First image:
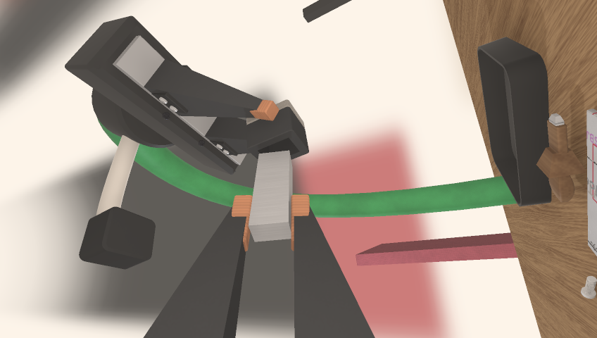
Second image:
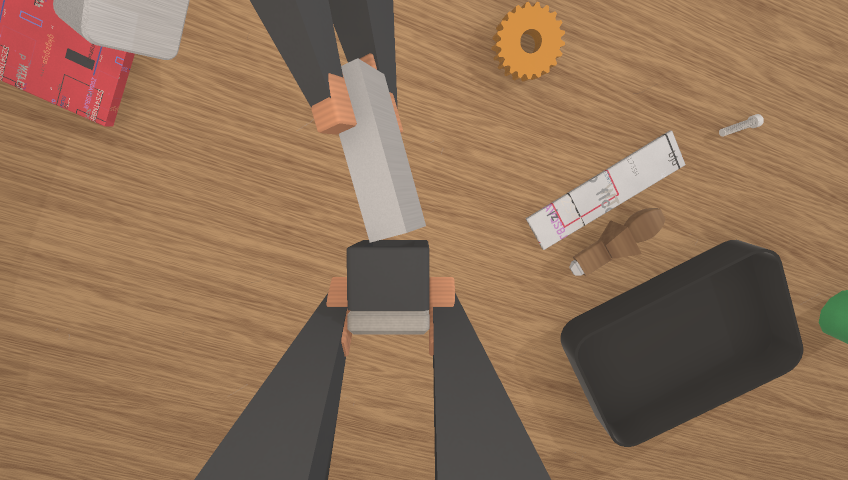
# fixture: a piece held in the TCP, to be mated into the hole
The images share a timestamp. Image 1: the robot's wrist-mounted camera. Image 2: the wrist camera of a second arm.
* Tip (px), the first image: (276, 160)
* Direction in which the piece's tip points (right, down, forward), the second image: [0.27, 0.96, 0.06]

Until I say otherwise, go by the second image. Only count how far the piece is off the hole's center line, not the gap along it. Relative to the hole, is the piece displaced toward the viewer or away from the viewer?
Toward the viewer

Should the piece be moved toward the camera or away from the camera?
away from the camera
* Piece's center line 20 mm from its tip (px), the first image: (274, 186)
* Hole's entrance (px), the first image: (279, 151)

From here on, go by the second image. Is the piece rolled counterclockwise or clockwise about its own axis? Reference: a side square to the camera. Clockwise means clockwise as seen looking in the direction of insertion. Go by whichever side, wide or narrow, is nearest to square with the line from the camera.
Clockwise
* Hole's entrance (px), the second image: (391, 243)

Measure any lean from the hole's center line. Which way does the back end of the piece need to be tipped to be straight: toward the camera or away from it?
The back end needs to be tipped toward the camera.

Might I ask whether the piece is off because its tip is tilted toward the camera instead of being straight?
Yes

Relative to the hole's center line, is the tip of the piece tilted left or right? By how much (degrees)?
15 degrees right

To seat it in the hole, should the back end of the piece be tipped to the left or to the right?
right

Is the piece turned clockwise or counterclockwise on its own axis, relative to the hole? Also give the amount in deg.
19 degrees clockwise
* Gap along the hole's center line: 3.1 mm
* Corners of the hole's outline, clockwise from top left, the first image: (257, 150), (288, 137), (299, 151), (270, 163)

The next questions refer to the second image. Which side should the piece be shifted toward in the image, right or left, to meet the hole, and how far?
Left, 2.3 mm

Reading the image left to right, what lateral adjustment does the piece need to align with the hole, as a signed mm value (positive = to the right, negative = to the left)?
-2.3 mm
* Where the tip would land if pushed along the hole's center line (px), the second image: (399, 244)

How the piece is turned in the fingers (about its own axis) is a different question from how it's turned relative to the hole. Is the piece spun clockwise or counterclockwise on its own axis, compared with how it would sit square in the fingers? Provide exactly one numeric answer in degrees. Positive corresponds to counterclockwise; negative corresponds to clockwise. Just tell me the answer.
7
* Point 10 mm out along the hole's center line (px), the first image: (280, 166)
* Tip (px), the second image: (399, 233)
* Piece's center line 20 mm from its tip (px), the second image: (380, 166)
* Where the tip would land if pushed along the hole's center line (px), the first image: (275, 155)
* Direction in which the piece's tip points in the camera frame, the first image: [-0.02, -0.65, 0.76]
